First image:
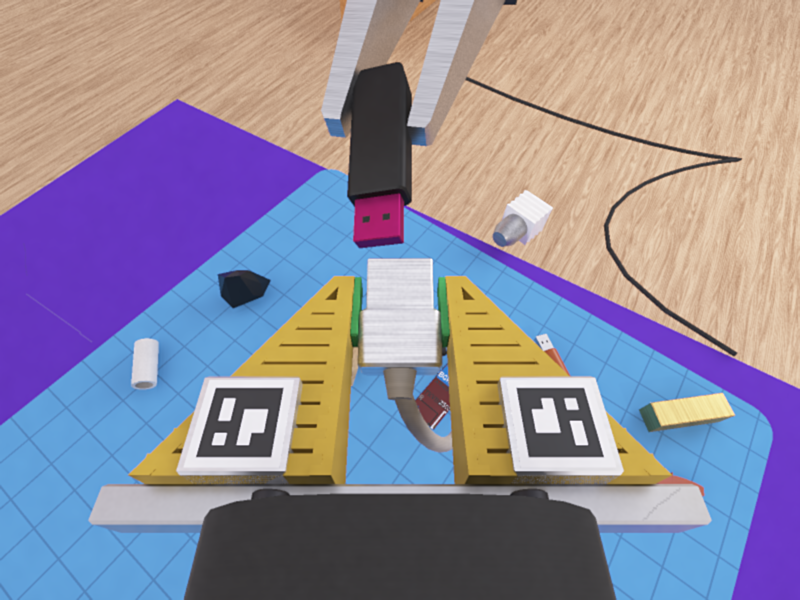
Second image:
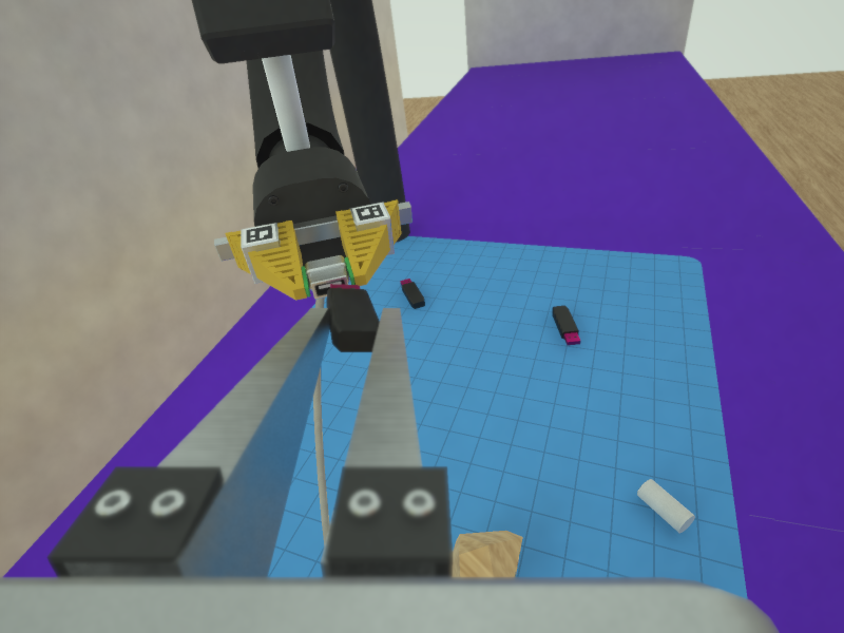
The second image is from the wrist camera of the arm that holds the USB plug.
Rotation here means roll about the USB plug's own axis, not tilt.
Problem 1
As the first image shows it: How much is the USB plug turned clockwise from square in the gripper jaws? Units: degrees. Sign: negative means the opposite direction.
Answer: -7
